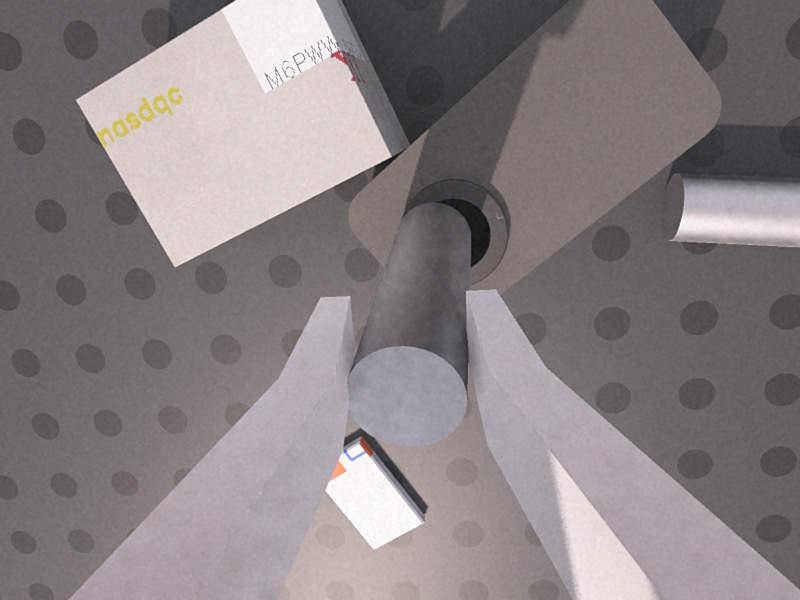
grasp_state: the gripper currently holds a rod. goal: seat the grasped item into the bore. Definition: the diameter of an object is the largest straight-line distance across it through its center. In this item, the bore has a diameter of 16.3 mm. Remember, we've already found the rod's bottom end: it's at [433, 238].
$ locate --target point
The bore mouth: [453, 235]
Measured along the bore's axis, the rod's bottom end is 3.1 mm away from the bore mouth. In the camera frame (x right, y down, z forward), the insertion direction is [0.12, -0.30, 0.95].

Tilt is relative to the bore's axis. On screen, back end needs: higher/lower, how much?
Higher, 10°

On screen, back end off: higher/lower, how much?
Lower, 10°
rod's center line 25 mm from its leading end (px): [424, 288]
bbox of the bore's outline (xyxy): [416, 198, 490, 271]
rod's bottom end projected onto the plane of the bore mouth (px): [434, 235]
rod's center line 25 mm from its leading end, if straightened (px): [424, 266]
